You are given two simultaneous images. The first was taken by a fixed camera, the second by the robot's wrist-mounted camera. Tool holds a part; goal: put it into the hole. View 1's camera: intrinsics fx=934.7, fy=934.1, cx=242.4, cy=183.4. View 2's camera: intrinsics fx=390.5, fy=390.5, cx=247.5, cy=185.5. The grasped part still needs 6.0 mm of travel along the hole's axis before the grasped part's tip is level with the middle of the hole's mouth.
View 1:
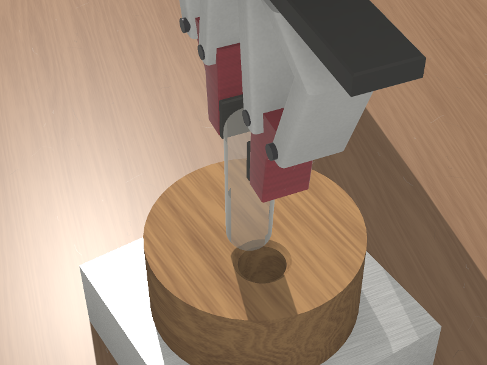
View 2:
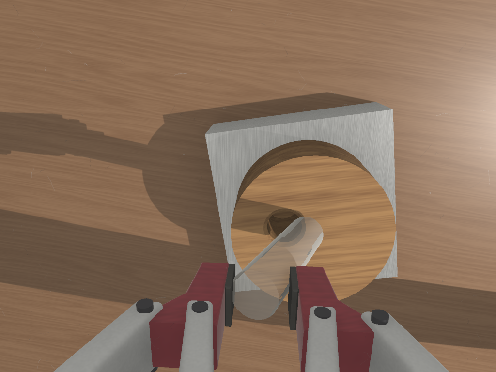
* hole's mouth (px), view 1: (262, 260)
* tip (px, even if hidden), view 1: (248, 230)
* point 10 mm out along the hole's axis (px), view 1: (262, 241)
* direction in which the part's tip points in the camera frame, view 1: [-0.01, 0.44, 0.90]
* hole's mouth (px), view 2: (284, 228)
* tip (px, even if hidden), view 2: (306, 232)
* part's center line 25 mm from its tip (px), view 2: (293, 248)
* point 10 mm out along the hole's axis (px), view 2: (285, 236)
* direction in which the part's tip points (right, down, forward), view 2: [0.37, -0.16, 0.91]
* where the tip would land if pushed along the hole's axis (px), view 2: (305, 227)
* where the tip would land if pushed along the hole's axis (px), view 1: (248, 241)
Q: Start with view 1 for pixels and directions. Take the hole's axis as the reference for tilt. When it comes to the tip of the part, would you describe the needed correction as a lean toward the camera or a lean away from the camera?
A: Toward
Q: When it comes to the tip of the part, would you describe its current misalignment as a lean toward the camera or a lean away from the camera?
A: Away
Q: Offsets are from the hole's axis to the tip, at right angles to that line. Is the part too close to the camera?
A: No.
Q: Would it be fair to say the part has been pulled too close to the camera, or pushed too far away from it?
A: pushed
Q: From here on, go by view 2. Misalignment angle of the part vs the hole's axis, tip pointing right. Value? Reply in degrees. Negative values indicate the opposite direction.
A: 17
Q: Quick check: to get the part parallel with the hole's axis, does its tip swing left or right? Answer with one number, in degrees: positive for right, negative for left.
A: -17
